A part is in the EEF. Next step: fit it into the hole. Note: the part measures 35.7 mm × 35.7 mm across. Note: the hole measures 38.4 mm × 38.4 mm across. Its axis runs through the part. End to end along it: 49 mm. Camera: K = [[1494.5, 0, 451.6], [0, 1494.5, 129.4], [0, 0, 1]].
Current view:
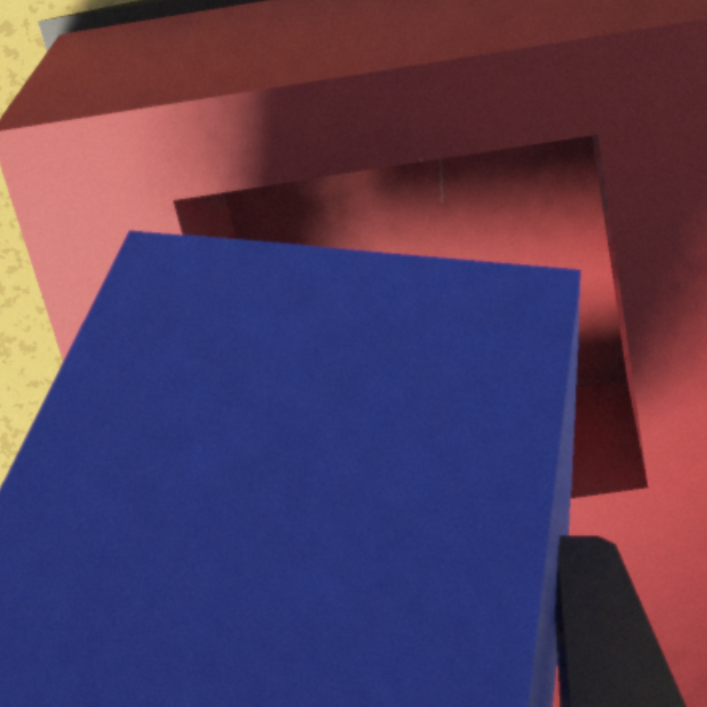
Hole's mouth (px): [421, 350]
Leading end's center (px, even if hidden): [363, 405]
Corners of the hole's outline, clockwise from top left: [172, 200], [597, 134], [648, 488], [265, 541]
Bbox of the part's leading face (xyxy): [138, 231, 574, 558]
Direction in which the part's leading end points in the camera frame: [0.15, -0.59, 0.80]
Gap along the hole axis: 13.6 mm
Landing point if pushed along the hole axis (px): [371, 322]

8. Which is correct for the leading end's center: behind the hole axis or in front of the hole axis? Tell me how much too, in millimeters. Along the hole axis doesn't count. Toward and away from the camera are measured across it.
2.7 mm in front

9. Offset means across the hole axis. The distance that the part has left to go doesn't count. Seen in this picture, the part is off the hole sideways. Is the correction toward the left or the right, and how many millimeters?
Toward the right, 4.8 mm

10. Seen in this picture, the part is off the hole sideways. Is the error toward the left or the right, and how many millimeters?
Toward the left, 4.8 mm

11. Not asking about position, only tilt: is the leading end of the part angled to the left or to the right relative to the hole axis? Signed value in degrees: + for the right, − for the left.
7.7

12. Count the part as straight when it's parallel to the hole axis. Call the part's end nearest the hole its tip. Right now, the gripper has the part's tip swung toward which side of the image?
Right

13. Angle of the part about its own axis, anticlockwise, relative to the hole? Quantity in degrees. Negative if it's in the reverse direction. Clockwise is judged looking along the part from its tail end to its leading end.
-9.7

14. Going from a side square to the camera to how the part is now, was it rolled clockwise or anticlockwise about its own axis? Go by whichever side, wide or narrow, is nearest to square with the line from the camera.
Anticlockwise

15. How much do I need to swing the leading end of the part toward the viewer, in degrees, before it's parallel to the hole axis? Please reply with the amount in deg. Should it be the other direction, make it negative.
-13.4

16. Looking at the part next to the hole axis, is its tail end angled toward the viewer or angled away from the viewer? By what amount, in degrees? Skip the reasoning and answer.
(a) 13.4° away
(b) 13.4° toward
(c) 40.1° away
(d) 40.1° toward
a
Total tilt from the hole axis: 15.4°
